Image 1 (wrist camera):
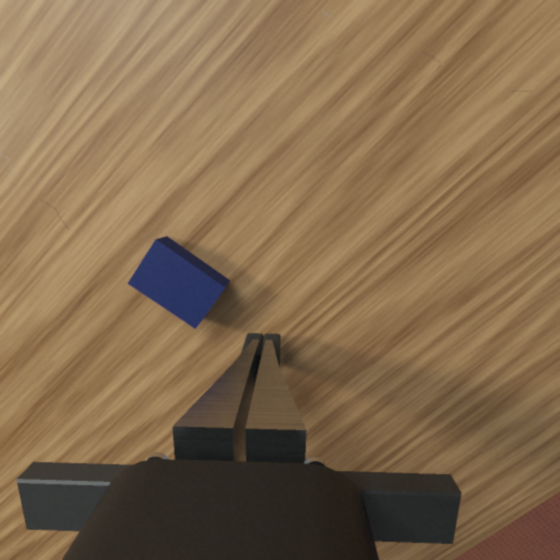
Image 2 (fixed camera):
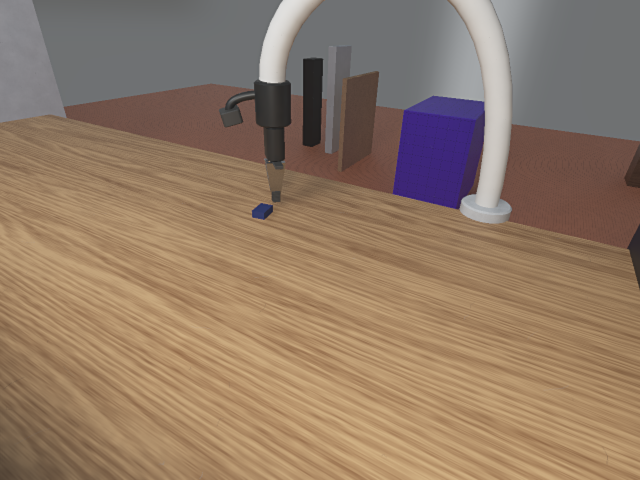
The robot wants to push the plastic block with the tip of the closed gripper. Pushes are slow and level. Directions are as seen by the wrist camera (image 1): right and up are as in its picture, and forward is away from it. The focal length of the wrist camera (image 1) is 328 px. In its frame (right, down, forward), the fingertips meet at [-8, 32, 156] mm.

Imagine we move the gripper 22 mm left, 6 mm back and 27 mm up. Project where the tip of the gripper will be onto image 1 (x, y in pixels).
[215, 291]

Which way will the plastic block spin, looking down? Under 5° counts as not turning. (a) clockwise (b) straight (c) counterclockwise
c
